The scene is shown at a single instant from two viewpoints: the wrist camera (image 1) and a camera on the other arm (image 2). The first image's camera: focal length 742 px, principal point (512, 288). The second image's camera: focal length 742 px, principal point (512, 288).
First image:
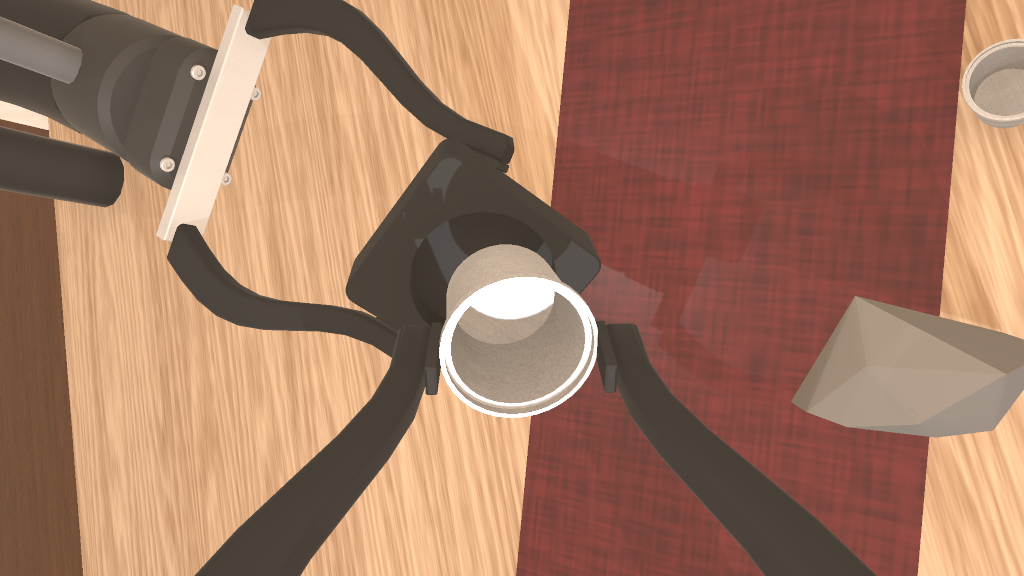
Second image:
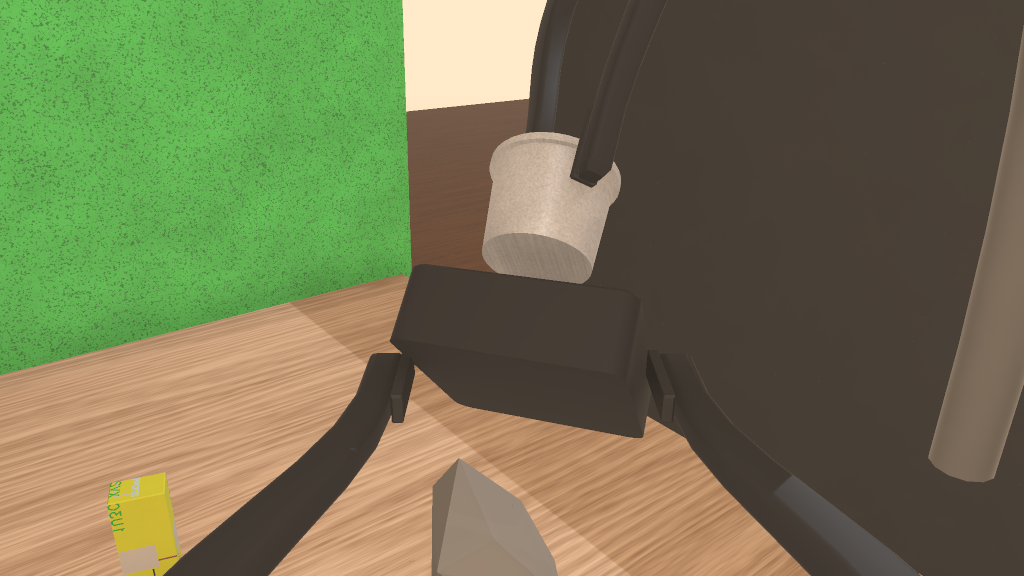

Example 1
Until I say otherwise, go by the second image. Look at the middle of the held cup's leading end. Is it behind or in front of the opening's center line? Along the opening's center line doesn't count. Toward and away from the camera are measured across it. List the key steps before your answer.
The second image: leading end at (536, 262), opening at (541, 325)
The first image: leading end at (502, 296), opening at (483, 281)
Let g be the gap along the axis, d the offset away from the second image's camera, and s the offset to the right in the second image
s ≈ -4.8 mm
In the second image it looks 14.8 mm out along the axis: 0.95 g - 0.32 d = 14.8
In the first image it looks 4.4 mm across the axis (right is positive): 0.91 d - 0.41 s = 4.4
Solving: g = 16.5 mm, d = 2.7 mm
Final answer: behind
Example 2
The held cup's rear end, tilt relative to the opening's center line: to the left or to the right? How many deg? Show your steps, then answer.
Leading end at (536, 262)
20 mm back along its center line: (550, 195)
If it were straight, that would be at (553, 192)
The difference has a component of 2.4 px to the left
At about 3.9 px/mm, that's 2.4 / 3.9 = 0.6 mm
Its rear end leans asin(0.6 / 20) = 2° that way, so its leading end points to the right
Final answer: 2° left
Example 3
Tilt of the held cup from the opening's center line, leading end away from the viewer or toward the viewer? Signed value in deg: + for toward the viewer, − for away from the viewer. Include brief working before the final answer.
Leading end at (536, 262)
20 mm back along its center line: (550, 195)
If it were straight, that would be at (553, 192)
The difference has a component of 3.0 px away from the viewer
At about 1.88 px/mm, that's 3.0 / 1.88 = 1.6 mm
Its rear end leans asin(1.6 / 20) = 5° that way, so its leading end points toward the viewer
Final answer: 5
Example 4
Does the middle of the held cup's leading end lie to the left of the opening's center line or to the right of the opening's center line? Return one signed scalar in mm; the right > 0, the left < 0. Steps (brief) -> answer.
Leading end at (536, 262), opening at (541, 325)
Gap along the axis ≈ 16.4 mm
Pushed straight in, it lands at (521, 324)
Its miss has a component of 20.2 px to the left
Scale that way ≈ 4.24 px/mm
Offset = 20.2 / 4.24 = 4.8 mm
Final answer: -4.8
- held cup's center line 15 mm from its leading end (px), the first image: (511, 325)
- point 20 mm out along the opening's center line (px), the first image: (486, 316)
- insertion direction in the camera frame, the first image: [-0.07, -0.42, 0.90]
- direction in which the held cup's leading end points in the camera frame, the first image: [-0.15, -0.42, 0.89]
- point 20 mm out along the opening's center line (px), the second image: (559, 249)
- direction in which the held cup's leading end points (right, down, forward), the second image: [-0.20, 0.88, -0.43]
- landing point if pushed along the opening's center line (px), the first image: (499, 269)
